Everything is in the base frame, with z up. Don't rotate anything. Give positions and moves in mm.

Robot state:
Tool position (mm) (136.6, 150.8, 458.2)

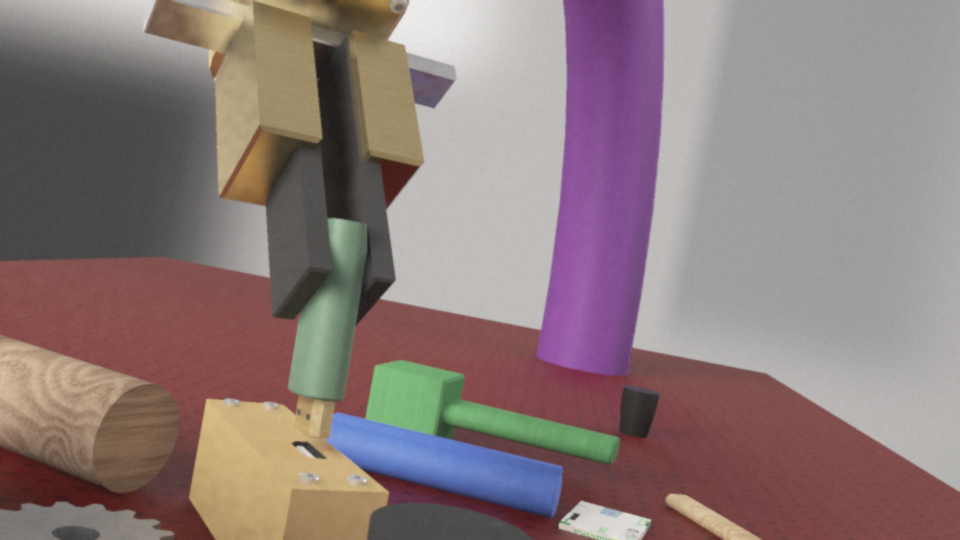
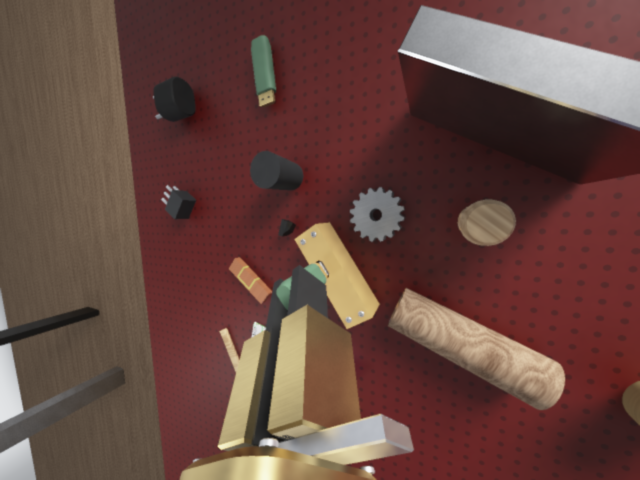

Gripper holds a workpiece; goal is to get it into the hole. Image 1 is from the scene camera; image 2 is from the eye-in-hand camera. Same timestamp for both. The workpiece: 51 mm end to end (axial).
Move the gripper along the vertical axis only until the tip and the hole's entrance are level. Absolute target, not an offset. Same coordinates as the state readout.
(136.6, 150.8, 454.4)
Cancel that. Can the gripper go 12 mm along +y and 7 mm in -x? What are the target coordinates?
(129.6, 162.8, 458.2)
